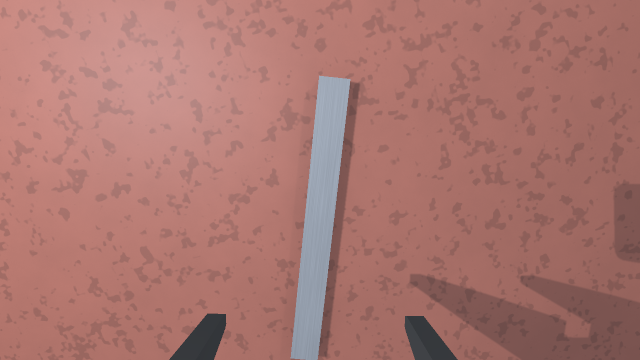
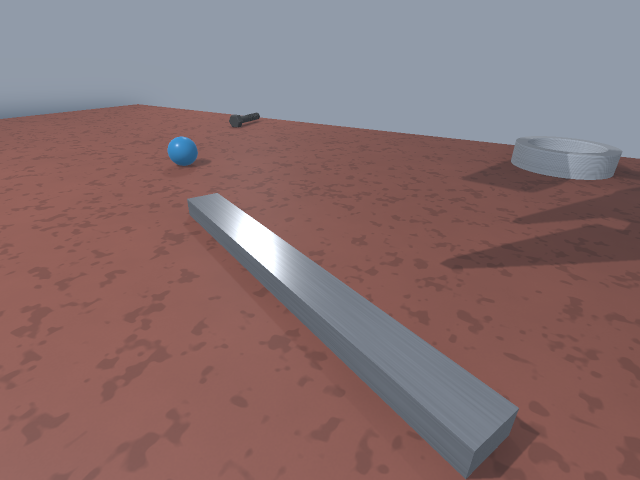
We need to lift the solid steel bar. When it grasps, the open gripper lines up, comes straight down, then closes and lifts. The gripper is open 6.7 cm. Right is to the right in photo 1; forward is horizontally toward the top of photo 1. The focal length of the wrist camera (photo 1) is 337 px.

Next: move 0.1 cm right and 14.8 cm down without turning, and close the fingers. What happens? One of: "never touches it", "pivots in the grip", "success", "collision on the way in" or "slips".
success

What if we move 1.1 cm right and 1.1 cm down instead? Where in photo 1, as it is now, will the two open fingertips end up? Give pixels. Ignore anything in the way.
(259, 303) and (424, 305)

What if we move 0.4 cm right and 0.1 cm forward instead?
(237, 315) and (415, 317)

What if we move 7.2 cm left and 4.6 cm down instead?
(108, 266) and (240, 268)

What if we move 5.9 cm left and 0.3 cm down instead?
(71, 315) and (247, 317)

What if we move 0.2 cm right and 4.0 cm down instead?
(253, 271) and (389, 273)

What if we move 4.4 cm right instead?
(343, 318) and (522, 320)

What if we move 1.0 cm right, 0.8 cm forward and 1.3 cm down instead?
(258, 283) and (422, 285)

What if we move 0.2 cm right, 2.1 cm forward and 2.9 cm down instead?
(245, 239) and (394, 241)
